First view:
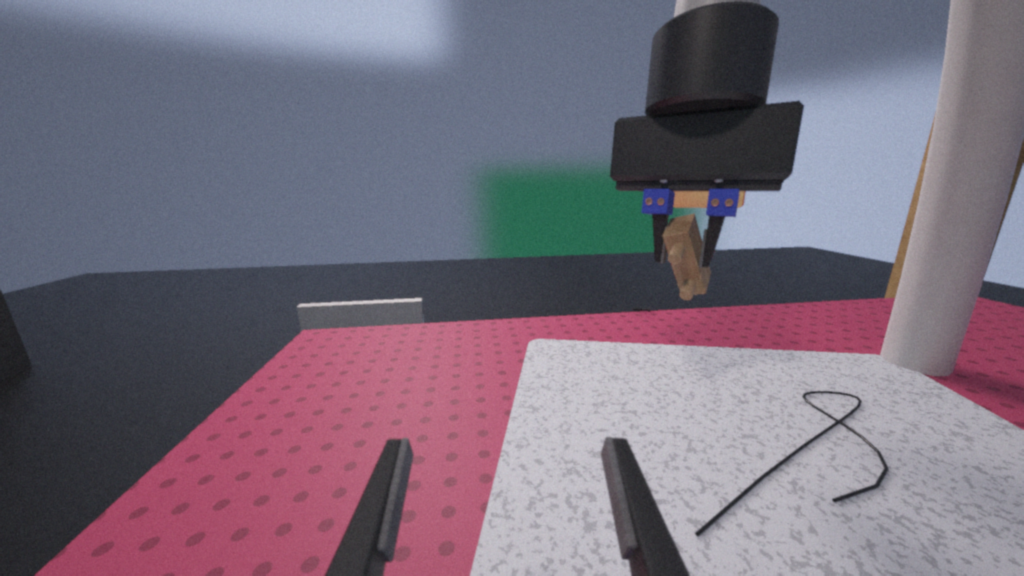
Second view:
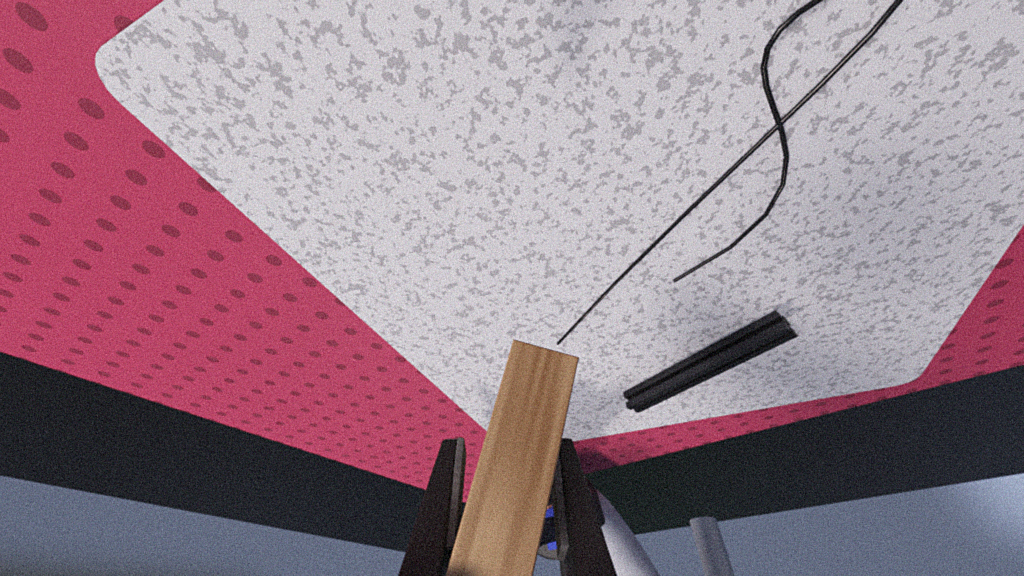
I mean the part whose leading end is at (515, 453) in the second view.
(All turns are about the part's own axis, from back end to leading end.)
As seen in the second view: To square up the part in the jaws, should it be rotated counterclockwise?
Yes
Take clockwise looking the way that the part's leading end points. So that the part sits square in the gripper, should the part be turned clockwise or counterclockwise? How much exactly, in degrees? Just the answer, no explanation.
Counterclockwise, 16°
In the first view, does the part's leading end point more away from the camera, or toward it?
Toward
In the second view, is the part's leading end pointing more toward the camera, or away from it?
Away
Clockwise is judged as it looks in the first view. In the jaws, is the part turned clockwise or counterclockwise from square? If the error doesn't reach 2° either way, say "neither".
Counterclockwise
